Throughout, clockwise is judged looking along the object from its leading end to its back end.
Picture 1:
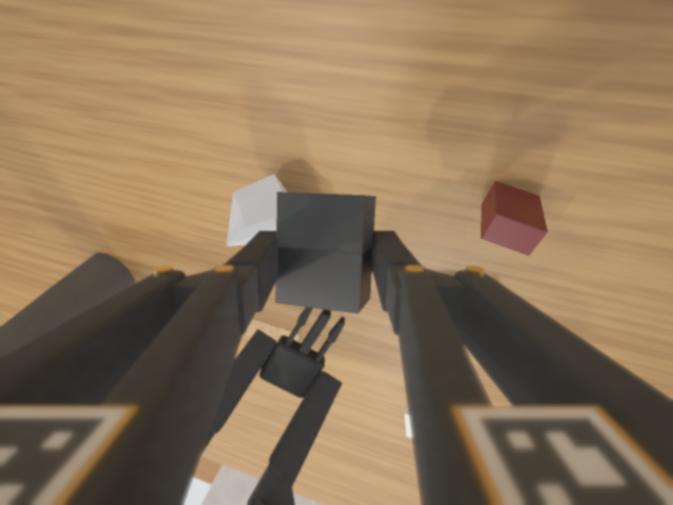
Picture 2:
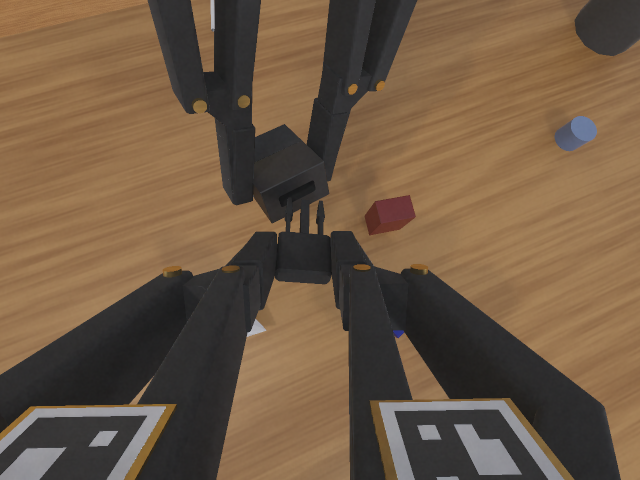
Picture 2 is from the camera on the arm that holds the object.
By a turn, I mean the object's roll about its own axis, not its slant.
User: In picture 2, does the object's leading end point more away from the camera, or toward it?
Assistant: away

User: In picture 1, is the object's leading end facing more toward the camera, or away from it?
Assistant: toward

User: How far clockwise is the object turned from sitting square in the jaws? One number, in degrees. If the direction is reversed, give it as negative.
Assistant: -9

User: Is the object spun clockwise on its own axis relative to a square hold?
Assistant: no
